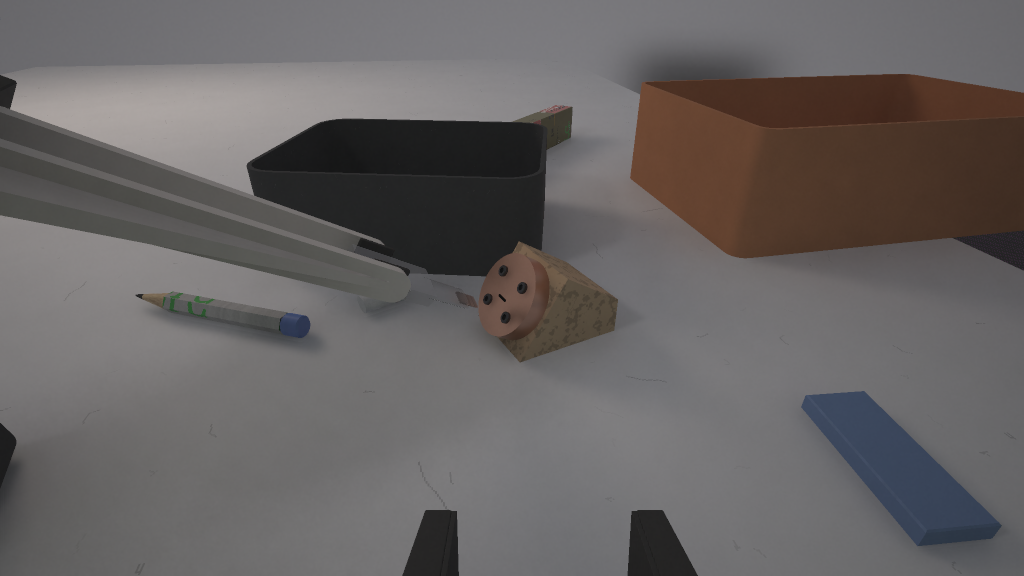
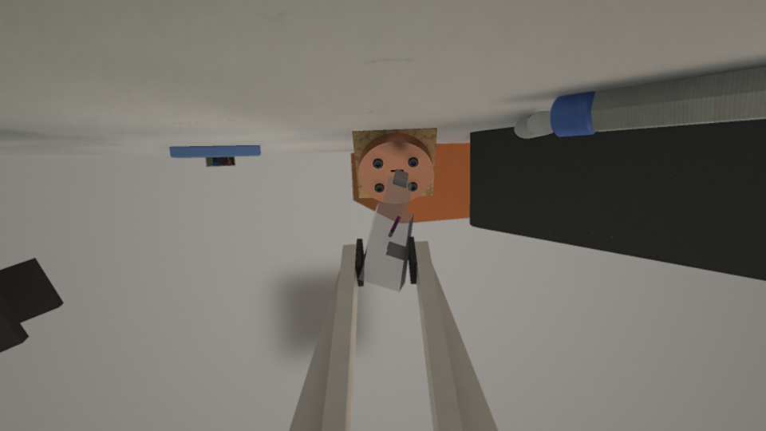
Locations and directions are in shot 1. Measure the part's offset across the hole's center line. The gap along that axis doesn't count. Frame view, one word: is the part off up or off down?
down

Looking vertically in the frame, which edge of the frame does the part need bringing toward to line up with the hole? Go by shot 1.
The top edge

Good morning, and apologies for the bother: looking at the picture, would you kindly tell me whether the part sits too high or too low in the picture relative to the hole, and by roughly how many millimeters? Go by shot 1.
Too low, by 6 mm

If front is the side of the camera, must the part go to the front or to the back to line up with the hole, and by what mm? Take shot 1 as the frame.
To the front, 4 mm.

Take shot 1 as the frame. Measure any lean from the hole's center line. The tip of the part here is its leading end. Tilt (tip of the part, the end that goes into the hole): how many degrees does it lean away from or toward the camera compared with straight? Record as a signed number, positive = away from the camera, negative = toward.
9.5°

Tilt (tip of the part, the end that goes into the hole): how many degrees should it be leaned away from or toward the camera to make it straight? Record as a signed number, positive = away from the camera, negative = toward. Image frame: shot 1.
-9.5°

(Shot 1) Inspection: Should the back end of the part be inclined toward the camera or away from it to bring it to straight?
The back end should be inclined 9.5° away from the camera.

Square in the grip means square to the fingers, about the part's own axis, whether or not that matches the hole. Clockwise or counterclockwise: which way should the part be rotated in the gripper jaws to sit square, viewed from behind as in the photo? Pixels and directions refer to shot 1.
Counterclockwise

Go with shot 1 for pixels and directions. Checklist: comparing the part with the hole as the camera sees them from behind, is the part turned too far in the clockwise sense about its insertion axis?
Yes

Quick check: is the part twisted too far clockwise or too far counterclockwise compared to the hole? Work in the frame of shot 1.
clockwise

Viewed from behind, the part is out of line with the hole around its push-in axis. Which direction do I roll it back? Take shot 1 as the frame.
Counterclockwise
